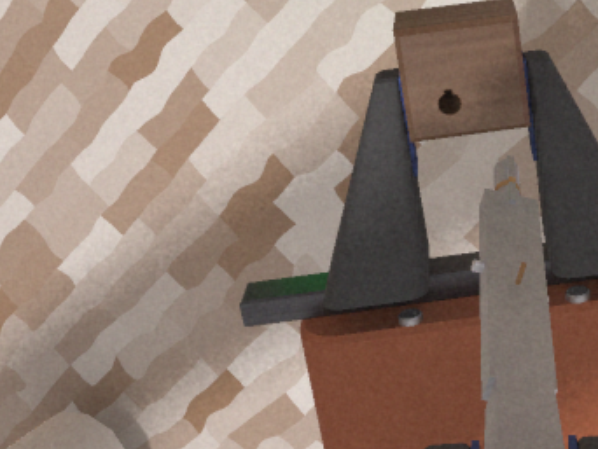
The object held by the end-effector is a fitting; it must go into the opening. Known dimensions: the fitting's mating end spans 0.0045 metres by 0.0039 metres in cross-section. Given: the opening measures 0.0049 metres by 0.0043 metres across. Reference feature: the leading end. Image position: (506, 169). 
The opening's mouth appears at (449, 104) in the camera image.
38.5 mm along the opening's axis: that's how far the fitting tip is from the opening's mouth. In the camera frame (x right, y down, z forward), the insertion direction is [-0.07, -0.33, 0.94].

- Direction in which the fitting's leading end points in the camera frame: [-0.04, -0.46, 0.89]
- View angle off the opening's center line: 18°
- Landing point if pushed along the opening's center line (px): (493, 96)
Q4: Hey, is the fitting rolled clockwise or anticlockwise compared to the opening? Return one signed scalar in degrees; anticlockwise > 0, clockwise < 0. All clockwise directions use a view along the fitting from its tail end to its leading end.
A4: -22
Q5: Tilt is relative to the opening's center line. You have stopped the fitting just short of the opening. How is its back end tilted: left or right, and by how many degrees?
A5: Left, 3°
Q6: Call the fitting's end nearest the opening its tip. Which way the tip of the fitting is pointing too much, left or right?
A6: It points too much to the right.
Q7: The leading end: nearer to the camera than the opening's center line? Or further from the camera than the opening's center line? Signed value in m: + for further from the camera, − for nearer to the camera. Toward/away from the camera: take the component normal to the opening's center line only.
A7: -0.001
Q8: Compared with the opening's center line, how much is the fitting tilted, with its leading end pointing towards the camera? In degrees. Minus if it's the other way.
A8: 8
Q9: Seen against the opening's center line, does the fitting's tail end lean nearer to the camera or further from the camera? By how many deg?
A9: 8° further
